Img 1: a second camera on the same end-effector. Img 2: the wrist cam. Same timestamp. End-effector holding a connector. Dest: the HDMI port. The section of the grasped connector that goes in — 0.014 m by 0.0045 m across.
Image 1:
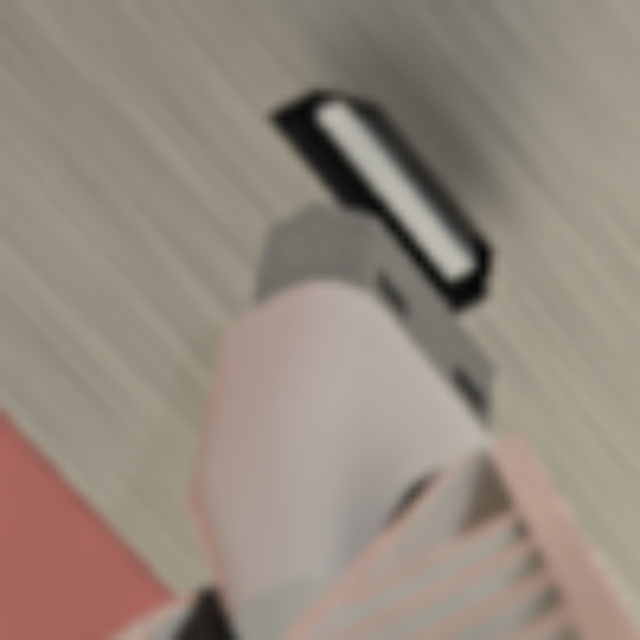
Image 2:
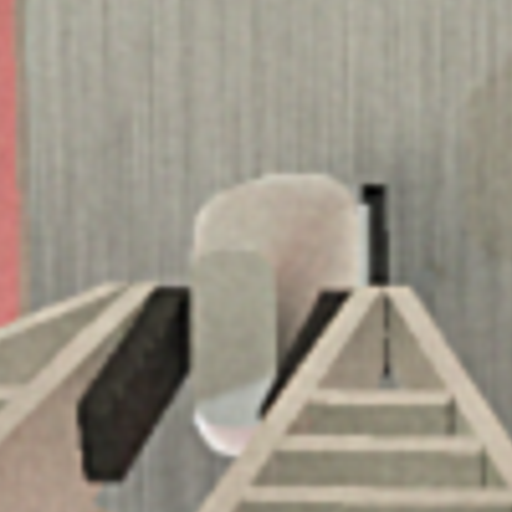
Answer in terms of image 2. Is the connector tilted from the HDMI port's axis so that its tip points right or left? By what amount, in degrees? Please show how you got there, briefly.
Tip at (330, 279)
20 mm back along its center line: (259, 322)
If it were straight, that would be at (258, 322)
The difference has a component of 1.0 px right
At about 16.07 px/mm, that's 1.0 / 16.07 = 0.1 mm
Its rear end leans asin(0.1 / 20) = 0° that way
=> 0°
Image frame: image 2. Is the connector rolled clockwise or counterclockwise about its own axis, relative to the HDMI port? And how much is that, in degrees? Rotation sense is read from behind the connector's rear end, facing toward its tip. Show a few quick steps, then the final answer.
Across its tip, its midline runs from (329, 180) to (330, 377)
Matched to the HDMI port, that would run from (329, 180) to (331, 377)
So it's rolled about 0°
=> 0°
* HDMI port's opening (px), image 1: (395, 200)
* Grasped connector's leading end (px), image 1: (396, 311)
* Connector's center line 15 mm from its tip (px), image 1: (369, 506)
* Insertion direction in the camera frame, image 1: [-0.10, -0.55, 0.83]
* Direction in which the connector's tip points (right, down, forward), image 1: [-0.10, -0.55, 0.83]
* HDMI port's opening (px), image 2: (355, 279)
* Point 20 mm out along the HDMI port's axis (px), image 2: (290, 320)
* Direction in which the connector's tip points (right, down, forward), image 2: [0.03, -0.06, 1.00]
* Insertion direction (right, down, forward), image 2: [0.03, -0.06, 1.00]
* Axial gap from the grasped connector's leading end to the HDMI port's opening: 8.2 mm
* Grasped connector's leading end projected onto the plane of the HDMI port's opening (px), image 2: (354, 264)
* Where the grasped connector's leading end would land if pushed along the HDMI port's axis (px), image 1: (409, 216)
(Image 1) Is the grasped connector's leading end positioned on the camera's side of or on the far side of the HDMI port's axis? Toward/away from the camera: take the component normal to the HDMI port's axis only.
Far side
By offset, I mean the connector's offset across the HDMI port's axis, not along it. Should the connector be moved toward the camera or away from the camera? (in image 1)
toward the camera
